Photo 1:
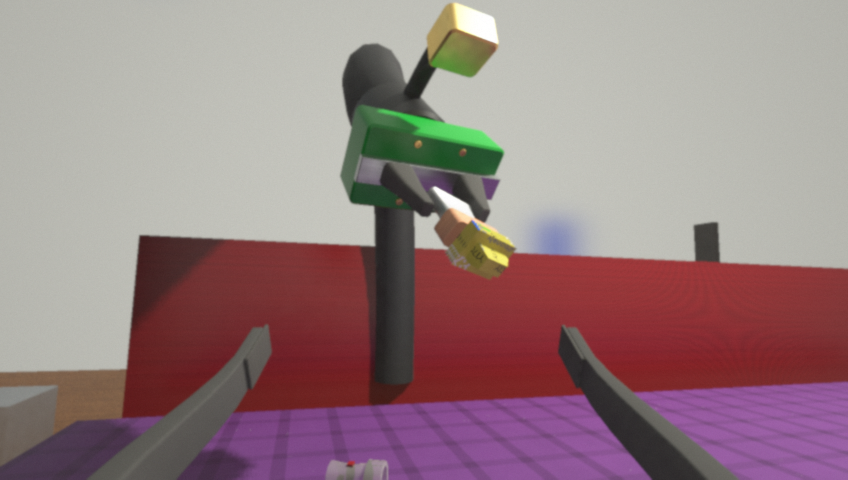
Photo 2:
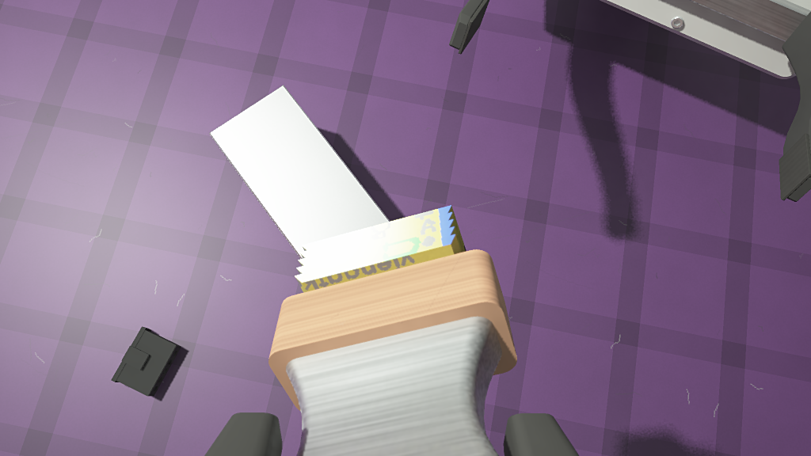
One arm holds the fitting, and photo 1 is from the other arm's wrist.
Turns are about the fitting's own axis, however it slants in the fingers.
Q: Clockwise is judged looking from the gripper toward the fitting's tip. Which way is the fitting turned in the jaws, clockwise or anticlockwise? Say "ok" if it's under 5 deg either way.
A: anticlockwise
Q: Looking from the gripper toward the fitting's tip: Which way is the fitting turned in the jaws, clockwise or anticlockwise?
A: anticlockwise
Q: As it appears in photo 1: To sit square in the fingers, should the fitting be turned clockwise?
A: no
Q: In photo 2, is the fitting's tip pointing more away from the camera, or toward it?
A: away
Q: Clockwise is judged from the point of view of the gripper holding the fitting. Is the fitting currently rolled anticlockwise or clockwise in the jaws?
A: anticlockwise
